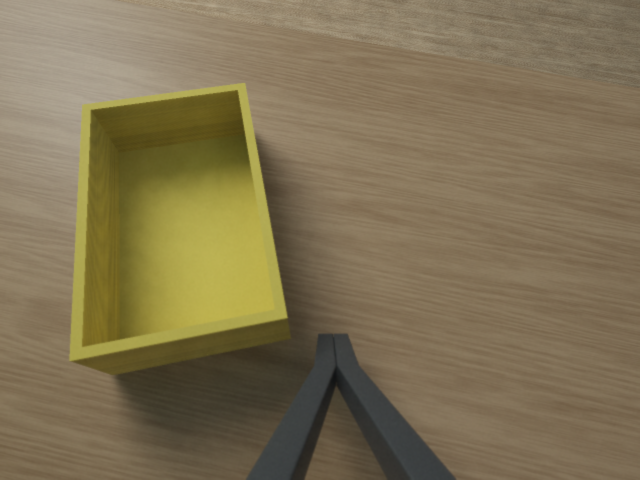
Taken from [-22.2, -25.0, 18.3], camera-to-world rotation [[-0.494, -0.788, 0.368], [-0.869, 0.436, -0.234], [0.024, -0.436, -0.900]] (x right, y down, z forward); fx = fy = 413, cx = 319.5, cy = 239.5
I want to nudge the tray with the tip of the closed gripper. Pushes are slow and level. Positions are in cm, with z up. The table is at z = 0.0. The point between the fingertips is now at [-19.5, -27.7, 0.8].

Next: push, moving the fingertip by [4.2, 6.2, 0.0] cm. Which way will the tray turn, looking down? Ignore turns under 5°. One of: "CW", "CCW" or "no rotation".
CW

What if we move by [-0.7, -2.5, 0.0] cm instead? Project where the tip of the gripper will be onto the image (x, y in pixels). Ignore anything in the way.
[392, 329]

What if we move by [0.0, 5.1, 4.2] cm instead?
[195, 397]

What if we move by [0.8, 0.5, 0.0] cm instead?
[314, 331]

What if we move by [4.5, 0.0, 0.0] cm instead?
[283, 257]

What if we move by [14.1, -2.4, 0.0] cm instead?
[243, 101]
